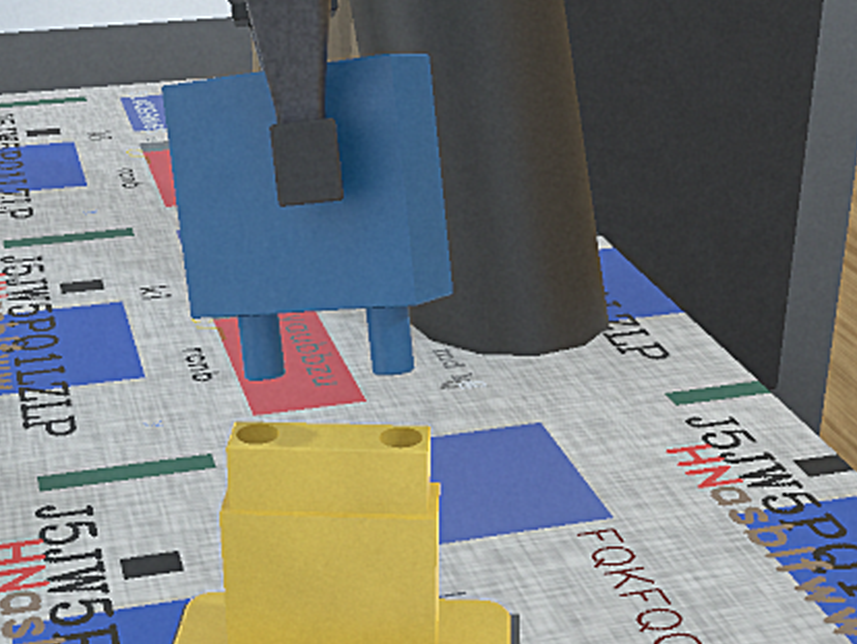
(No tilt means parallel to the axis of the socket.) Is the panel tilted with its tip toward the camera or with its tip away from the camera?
It's tilted 18° with its tip toward the camera.
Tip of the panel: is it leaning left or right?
Right.
